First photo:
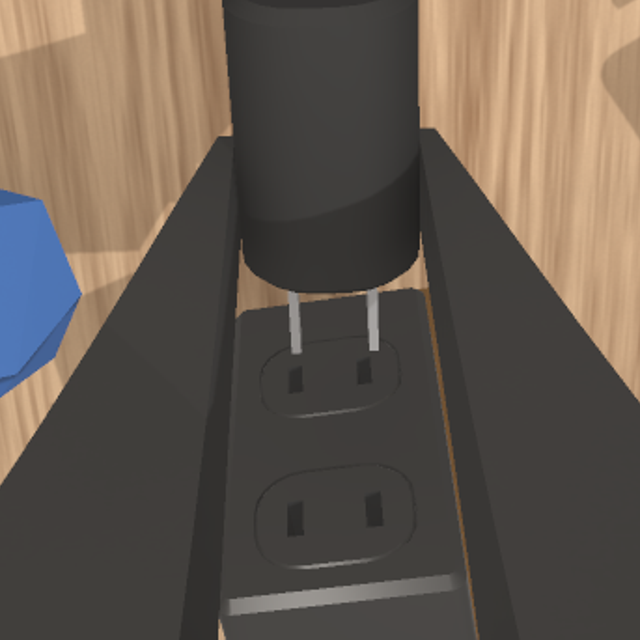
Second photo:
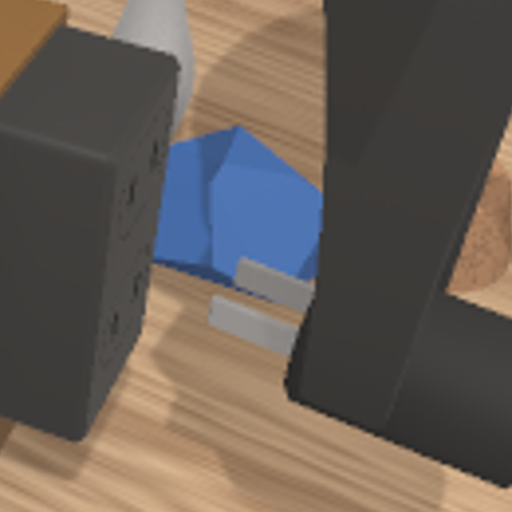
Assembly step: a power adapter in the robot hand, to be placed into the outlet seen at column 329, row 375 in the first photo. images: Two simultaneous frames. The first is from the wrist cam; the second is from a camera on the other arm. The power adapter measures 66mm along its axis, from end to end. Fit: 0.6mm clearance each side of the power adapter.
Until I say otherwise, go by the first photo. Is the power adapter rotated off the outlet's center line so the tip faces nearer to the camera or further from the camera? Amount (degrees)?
1° further

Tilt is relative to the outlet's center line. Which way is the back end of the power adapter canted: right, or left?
It's canted right.

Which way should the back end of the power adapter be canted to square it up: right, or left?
It should be canted left.

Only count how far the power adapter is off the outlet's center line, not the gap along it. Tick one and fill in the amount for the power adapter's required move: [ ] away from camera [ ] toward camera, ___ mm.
Away from camera, 16.2 mm

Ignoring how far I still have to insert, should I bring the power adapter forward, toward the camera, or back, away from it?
I should bring it back.
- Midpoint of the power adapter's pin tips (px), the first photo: (334, 341)
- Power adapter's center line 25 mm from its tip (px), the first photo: (329, 214)
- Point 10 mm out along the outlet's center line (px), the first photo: (320, 331)
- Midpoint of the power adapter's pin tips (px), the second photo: (223, 289)
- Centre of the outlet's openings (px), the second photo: (125, 306)
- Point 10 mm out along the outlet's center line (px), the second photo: (171, 321)
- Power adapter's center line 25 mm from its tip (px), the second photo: (344, 337)
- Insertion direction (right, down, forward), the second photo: [-0.91, -0.28, 0.31]
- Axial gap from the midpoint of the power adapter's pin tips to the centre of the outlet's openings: 19.7 mm
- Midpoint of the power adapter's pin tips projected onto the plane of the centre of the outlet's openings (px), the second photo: (127, 258)
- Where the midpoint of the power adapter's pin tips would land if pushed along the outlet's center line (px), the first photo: (352, 432)
